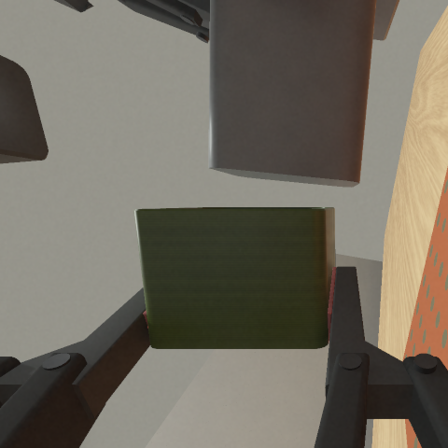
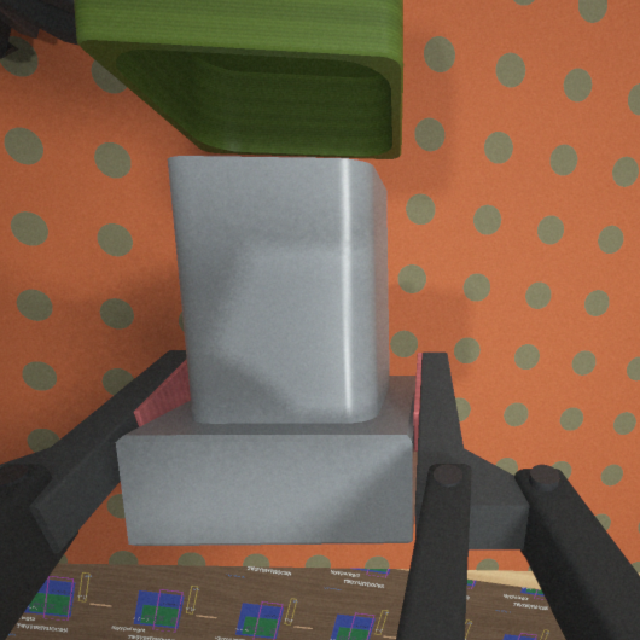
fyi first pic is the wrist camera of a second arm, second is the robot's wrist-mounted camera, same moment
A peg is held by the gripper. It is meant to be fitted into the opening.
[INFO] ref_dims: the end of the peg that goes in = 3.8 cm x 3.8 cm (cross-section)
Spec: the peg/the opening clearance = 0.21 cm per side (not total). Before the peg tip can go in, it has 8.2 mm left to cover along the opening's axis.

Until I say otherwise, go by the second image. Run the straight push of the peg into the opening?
No. Swing the peg's rear end 5 degrees nearer to the camera, pivoting on its tip. Roll it 4 degrees clockwise, as seen from its rear end. Shift the peg 2.1 mm to the left and 11.5 mm nearer to the camera. Then guide it straight in.
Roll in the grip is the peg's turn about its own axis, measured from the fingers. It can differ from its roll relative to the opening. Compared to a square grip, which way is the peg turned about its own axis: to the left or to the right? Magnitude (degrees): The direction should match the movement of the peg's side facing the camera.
0 degrees
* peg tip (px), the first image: [291, 179]
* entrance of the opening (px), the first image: [253, 207]
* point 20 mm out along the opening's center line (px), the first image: [249, 136]
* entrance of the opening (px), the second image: [280, 116]
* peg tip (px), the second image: [293, 178]
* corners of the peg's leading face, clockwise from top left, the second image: [152, 155], [369, 158], [388, 194], [239, 192]
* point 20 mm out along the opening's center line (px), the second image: [284, 223]
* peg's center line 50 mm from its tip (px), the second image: [304, 400]
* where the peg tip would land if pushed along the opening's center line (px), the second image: [292, 138]
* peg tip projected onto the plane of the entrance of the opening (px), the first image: [292, 207]
